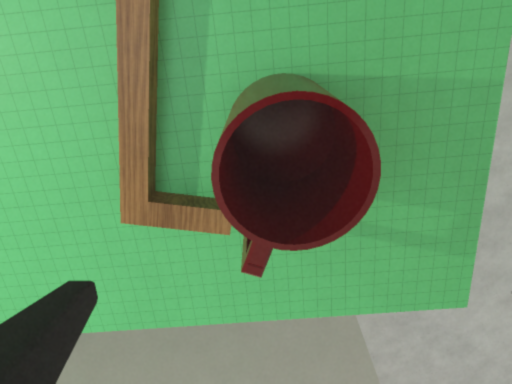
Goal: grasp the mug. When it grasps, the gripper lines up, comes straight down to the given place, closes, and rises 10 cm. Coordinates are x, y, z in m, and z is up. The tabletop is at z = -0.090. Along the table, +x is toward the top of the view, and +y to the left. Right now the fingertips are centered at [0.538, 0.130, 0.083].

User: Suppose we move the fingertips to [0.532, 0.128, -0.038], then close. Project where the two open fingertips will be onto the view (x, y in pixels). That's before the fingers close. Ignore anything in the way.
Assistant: [191, 161] and [372, 158]

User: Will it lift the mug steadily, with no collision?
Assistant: Yes
